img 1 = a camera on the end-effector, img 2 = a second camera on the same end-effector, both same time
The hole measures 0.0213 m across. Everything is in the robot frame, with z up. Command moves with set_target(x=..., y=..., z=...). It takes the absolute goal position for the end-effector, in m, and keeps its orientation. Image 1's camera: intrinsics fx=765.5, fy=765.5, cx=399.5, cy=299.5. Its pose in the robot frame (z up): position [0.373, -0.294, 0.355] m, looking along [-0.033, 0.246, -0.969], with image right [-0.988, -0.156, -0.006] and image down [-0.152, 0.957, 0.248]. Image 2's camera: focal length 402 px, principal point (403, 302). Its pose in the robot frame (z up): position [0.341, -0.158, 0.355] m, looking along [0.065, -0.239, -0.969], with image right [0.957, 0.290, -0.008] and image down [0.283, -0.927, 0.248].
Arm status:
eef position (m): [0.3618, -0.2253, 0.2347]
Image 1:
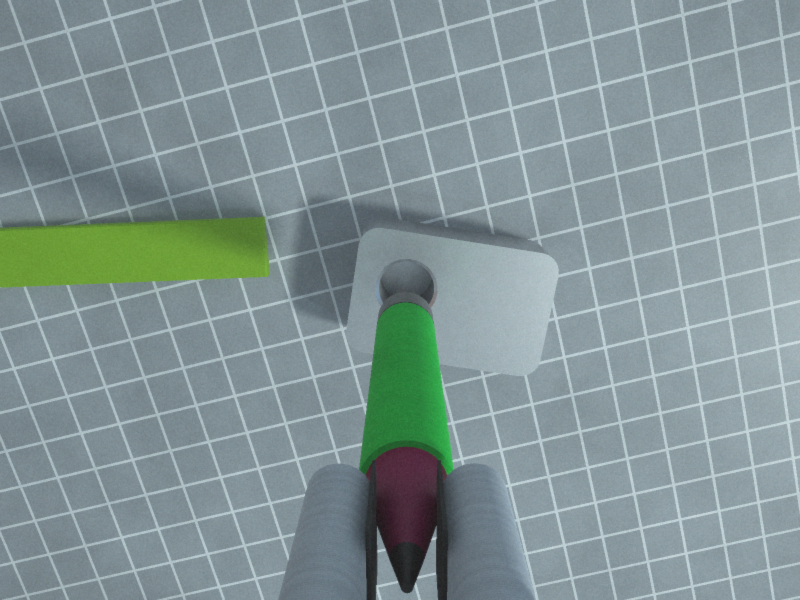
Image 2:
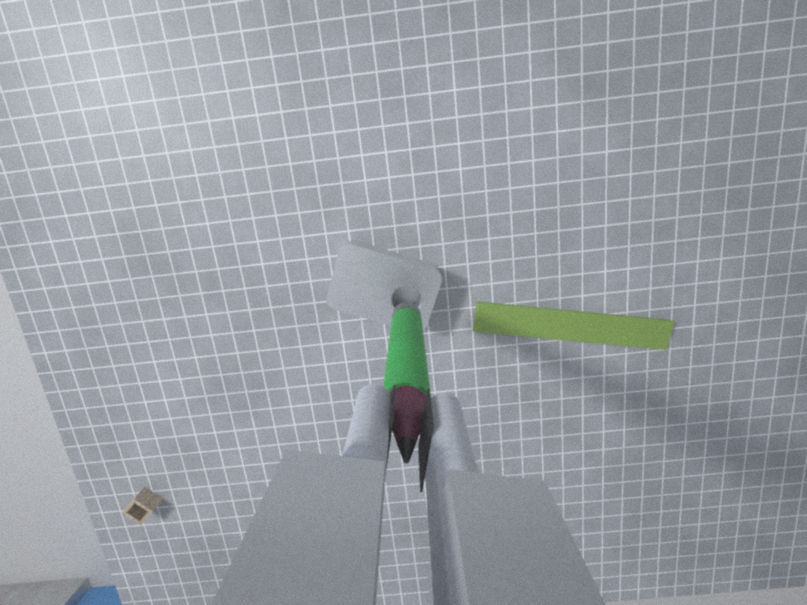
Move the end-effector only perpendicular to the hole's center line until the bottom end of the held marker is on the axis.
set_target(x=0.3614, y=-0.2254, z=0.2347)

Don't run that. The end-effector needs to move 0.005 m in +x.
set_target(x=0.3668, y=-0.2253, z=0.2347)
